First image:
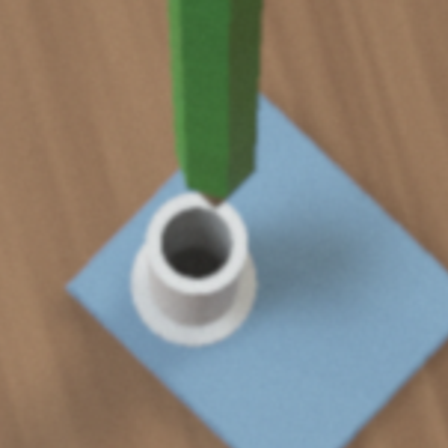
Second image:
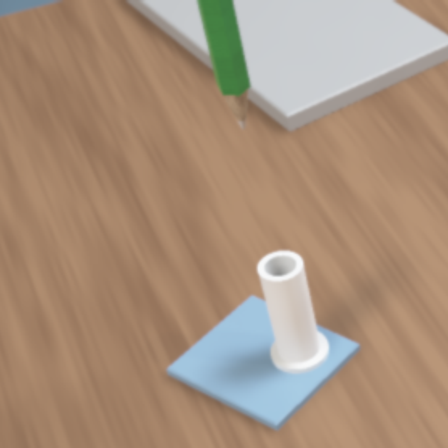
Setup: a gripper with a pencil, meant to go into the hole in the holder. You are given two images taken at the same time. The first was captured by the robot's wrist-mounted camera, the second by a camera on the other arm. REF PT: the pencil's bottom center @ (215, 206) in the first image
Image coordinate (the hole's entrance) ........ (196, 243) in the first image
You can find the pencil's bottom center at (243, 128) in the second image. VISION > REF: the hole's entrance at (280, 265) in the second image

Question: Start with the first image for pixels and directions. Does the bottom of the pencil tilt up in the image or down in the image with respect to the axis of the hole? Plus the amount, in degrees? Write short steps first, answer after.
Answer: Bottom at (215, 206)
30 mm back along its center line: (215, 76)
If it were straight, that would be at (223, 134)
The difference has a component of 58.8 px up in the image
At about 12.79 px/mm, that's 58.8 / 12.79 = 4.6 mm
Its top leans asin(4.6 / 30) = 9° that way, so its bottom points down in the image
So: 9° down
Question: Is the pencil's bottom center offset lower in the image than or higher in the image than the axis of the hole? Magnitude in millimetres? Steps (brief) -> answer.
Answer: Bottom at (215, 206), hole at (196, 243)
Gap along the axis ≈ 36.1 mm
Pushed straight in, it lands at (208, 269)
Its miss has a component of 25.9 px down in the image
Scale that way ≈ 9.4 px/mm
Offset = 25.9 / 9.4 = 2.8 mm
So: 2.8 mm lower
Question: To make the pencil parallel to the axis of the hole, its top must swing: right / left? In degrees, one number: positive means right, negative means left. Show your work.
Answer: Bottom at (215, 206)
30 mm back along its center line: (215, 76)
If it were straight, that would be at (223, 134)
The difference has a component of 8.4 px left
At about 12.88 px/mm, that's 8.4 / 12.88 = 0.7 mm
Its top leans asin(0.7 / 30) = 1° that way, so its bottom points right
So: 1
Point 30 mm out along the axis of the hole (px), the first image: (200, 188)
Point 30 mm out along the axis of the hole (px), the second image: (255, 158)
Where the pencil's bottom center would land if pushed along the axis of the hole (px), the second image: (274, 259)
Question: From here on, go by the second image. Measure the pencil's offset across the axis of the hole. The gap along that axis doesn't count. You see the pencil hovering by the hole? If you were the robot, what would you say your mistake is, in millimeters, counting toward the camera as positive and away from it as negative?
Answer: -2.9 mm
